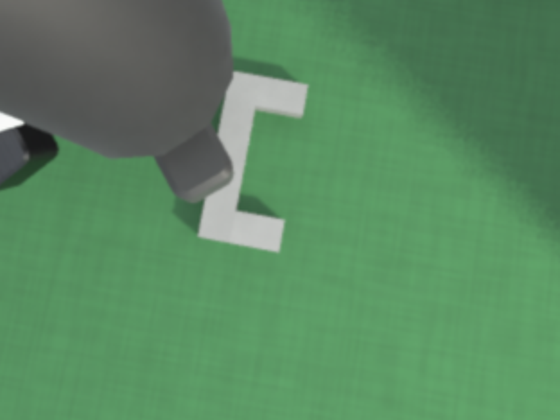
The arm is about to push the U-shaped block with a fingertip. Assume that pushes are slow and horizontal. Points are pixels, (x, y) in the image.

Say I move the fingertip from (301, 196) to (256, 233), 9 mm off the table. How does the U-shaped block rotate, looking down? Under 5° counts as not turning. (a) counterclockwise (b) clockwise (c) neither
b
